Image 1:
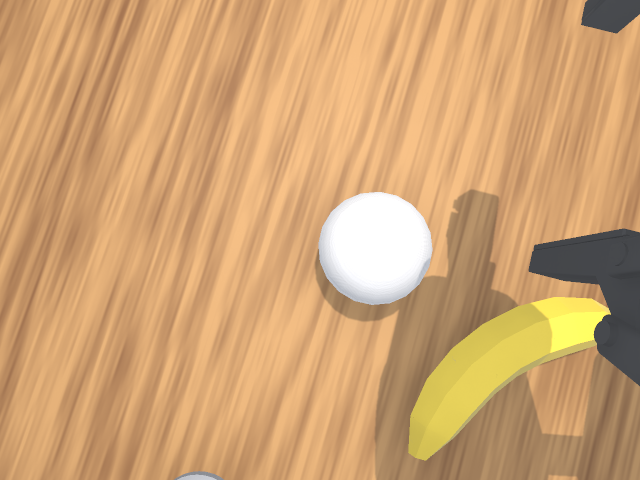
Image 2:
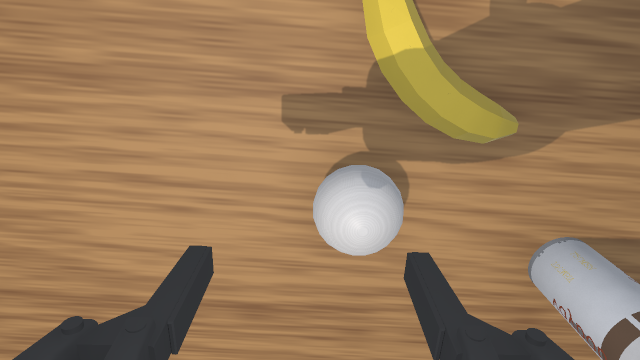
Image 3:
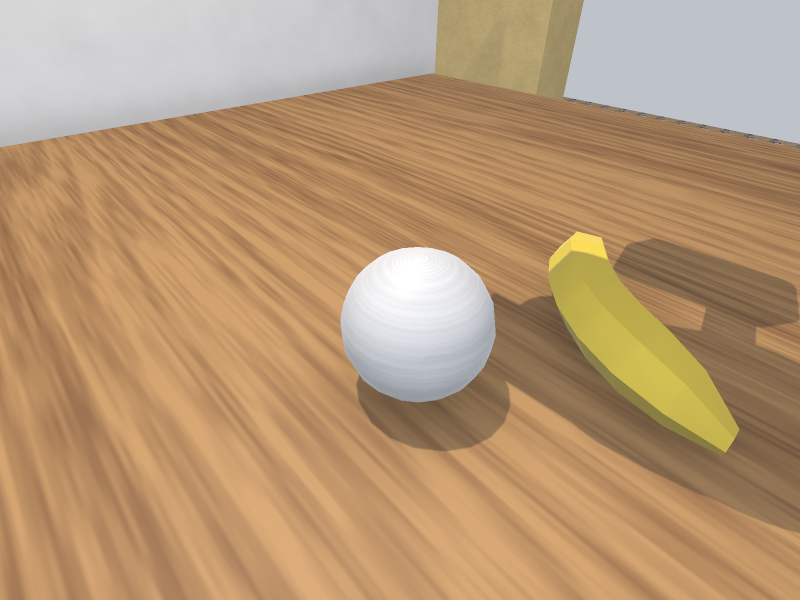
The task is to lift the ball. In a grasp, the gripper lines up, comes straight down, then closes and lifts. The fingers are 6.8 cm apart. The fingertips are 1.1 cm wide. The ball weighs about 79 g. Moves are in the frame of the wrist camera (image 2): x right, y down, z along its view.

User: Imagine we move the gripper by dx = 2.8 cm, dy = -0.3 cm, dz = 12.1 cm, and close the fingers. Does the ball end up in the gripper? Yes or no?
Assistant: Yes

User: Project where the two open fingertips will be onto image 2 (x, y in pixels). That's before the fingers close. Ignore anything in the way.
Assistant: (306, 216) and (405, 219)

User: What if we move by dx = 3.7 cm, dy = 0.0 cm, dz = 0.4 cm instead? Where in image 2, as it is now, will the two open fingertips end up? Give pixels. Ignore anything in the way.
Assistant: (318, 257) and (503, 262)

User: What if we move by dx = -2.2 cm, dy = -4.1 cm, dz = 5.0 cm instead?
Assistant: (199, 153) and (337, 158)

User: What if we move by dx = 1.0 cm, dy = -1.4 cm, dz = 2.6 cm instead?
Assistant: (254, 212) and (413, 217)

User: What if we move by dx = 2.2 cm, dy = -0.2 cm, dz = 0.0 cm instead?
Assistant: (276, 255) and (467, 260)
